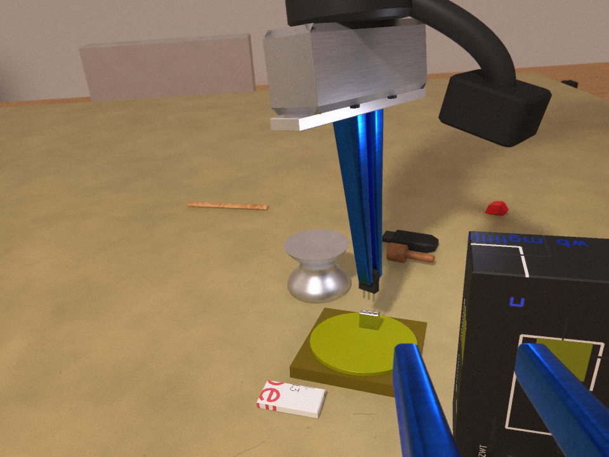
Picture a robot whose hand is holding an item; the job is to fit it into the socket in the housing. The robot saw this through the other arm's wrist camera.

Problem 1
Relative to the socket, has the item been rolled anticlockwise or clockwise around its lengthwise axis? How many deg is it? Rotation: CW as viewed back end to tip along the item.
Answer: Unclear from this view: somewhere between 28° clockwise and 7° anticlockwise. I'd look again from closer, or from another side.
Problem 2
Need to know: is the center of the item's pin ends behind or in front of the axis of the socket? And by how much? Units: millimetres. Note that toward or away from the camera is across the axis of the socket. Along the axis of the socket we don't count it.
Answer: 0 mm
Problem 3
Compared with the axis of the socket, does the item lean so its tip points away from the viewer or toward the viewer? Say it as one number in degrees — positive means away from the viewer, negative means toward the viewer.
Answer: 0
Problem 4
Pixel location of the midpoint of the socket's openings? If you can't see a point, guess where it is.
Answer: [369, 312]
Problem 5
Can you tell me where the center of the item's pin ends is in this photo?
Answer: [368, 299]
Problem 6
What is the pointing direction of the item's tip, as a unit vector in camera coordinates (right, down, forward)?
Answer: [0.04, 0.93, 0.36]
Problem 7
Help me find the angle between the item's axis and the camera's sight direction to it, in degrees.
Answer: 61
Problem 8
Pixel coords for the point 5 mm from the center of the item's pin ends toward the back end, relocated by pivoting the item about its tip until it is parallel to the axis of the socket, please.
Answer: [369, 292]
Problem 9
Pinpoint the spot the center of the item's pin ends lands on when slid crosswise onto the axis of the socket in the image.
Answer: [369, 299]
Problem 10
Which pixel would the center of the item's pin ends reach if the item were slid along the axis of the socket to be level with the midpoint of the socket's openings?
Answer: [368, 312]
